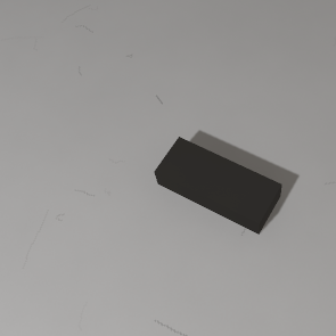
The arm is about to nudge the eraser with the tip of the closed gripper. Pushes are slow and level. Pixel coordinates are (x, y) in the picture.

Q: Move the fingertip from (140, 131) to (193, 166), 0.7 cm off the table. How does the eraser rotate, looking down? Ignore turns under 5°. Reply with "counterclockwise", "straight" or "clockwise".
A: straight
